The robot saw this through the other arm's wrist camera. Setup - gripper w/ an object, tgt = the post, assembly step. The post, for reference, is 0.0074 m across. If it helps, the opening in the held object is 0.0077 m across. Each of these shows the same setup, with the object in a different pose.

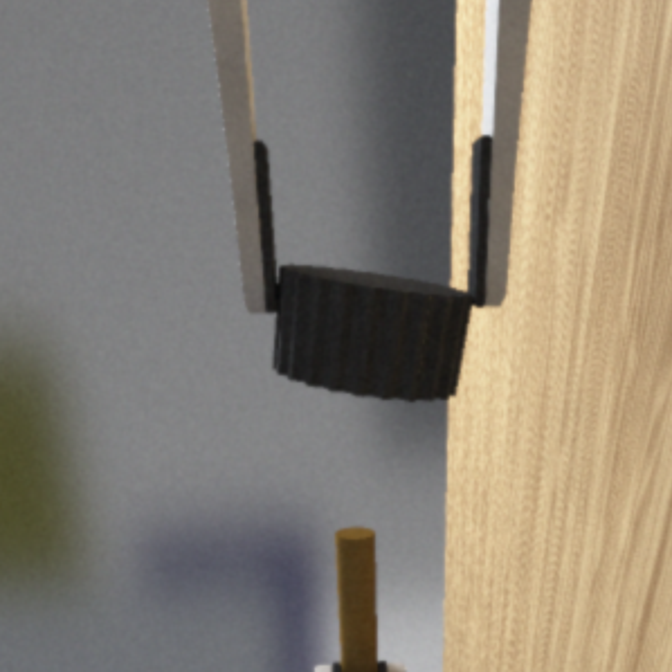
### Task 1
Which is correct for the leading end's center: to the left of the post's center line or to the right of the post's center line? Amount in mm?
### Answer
Right, 2.7 mm
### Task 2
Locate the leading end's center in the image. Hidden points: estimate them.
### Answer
[365, 379]

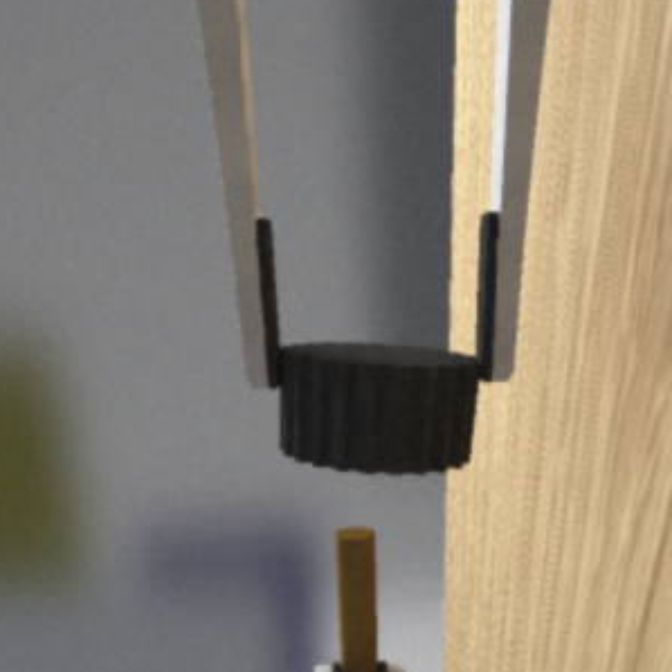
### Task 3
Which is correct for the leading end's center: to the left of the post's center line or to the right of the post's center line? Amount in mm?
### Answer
Right, 4.0 mm
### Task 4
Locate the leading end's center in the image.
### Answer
[375, 452]

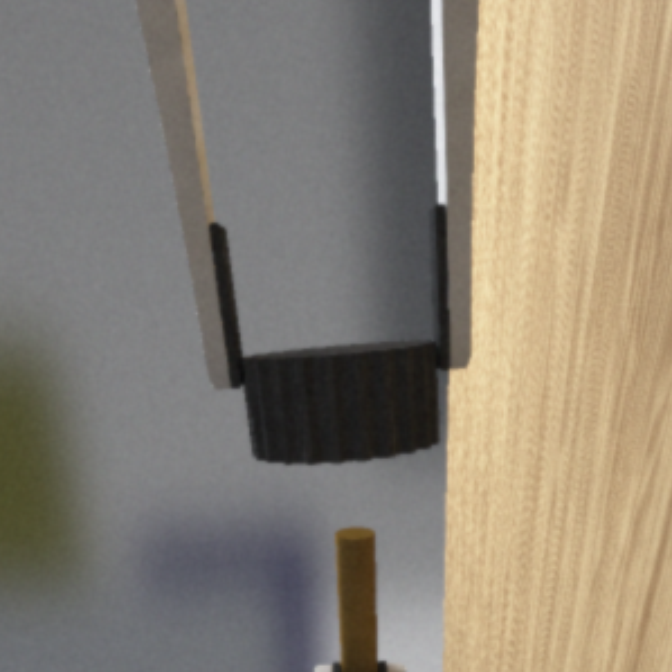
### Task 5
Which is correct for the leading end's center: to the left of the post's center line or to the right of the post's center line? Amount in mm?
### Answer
Left, 1.0 mm
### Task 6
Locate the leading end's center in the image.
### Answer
[346, 447]

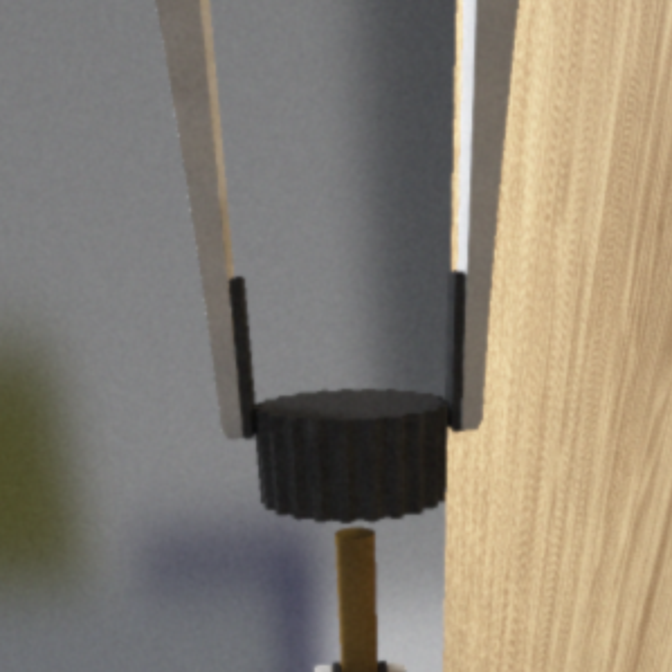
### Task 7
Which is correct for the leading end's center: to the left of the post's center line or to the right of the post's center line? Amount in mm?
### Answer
0.0 mm
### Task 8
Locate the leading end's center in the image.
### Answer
[353, 496]

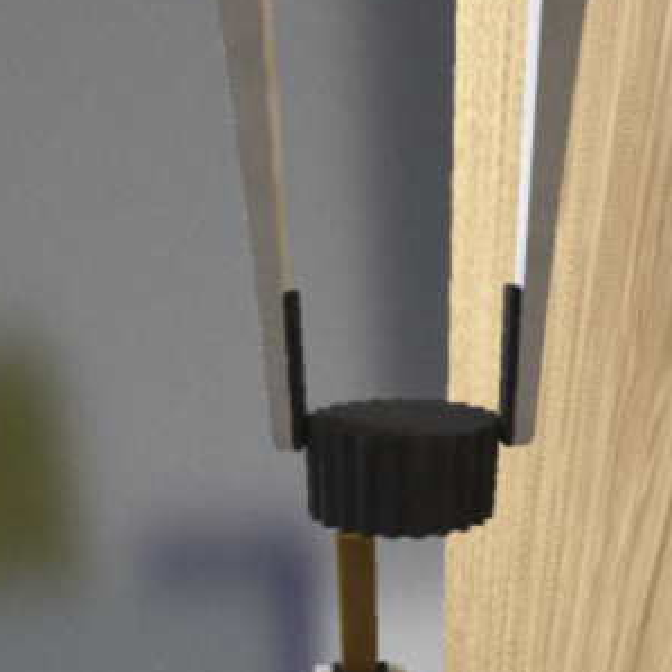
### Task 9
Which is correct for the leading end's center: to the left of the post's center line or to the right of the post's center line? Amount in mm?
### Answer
Right, 8.5 mm
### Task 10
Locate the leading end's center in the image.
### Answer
[401, 509]

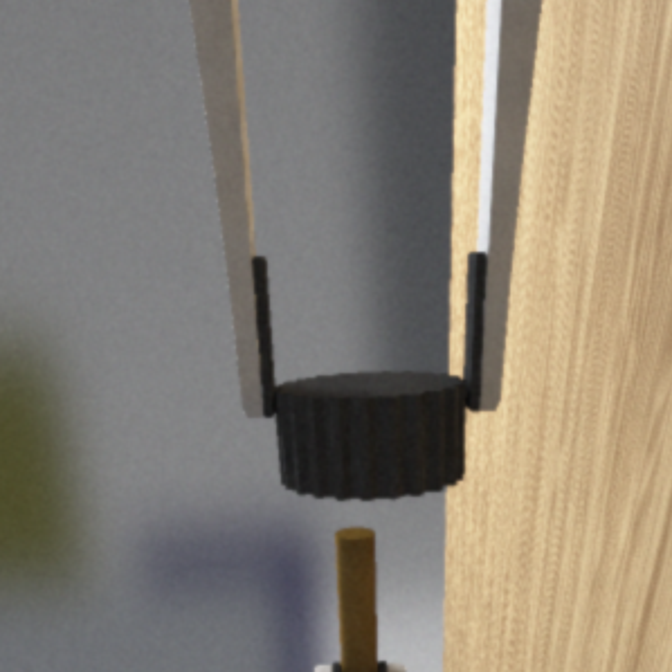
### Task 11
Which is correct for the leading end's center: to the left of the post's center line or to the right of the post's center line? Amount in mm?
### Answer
Right, 3.5 mm
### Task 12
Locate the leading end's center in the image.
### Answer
[372, 477]

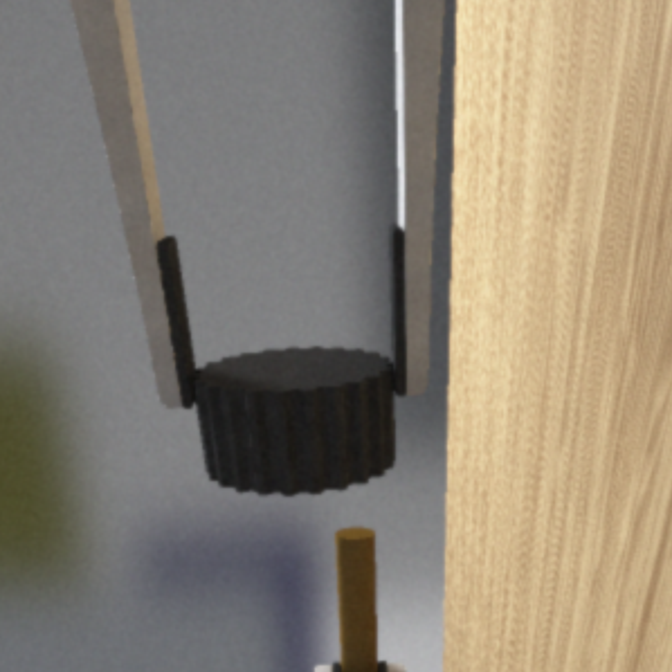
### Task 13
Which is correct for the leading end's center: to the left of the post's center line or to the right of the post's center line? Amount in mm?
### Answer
Left, 9.1 mm
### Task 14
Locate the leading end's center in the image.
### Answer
[301, 463]

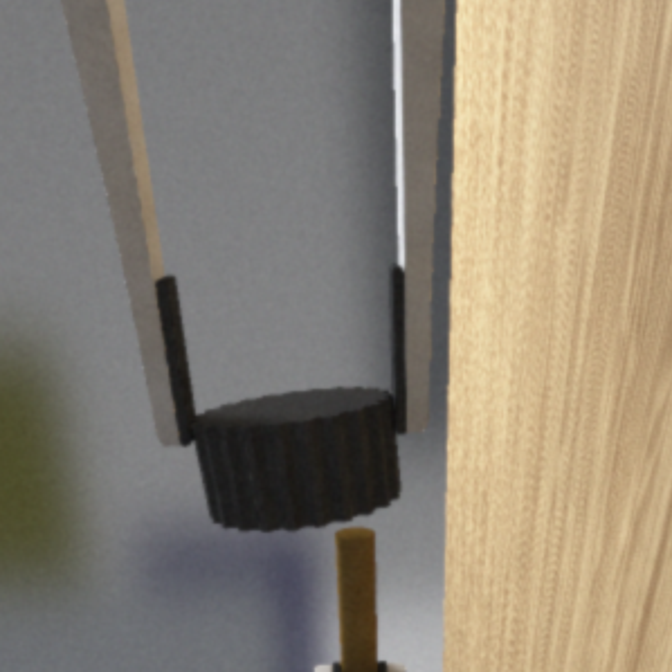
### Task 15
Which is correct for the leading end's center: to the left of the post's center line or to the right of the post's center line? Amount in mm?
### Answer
Left, 8.5 mm
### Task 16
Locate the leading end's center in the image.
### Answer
[305, 502]
